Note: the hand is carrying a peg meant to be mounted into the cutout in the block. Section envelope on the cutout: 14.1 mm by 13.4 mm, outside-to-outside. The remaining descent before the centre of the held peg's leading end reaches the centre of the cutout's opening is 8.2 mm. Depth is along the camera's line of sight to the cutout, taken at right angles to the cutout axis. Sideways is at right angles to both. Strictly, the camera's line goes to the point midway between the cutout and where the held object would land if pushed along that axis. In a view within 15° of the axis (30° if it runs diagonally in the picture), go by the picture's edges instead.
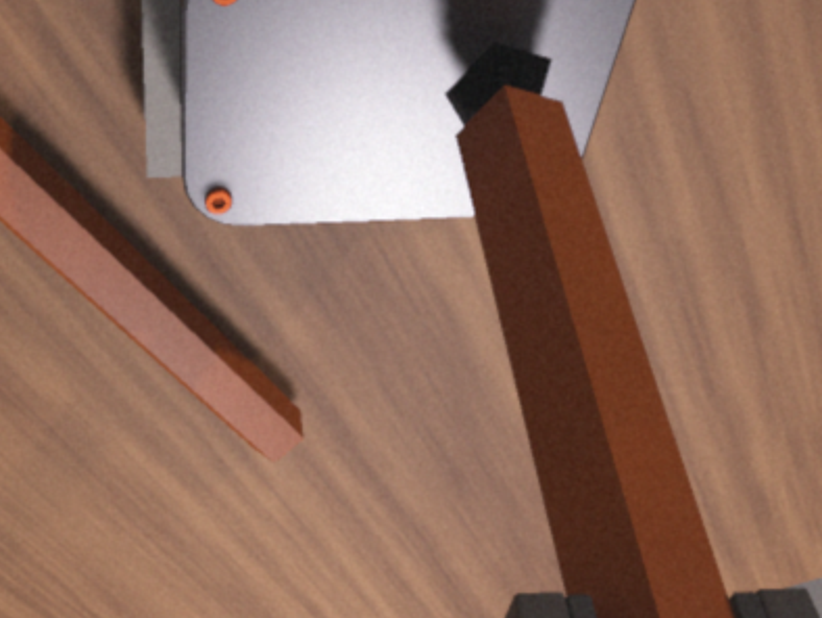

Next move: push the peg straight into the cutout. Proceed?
Yes. It's lined up and straight, so push it straight in.
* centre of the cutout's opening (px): (498, 91)
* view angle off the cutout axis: 35.3°
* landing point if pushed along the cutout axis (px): (497, 92)
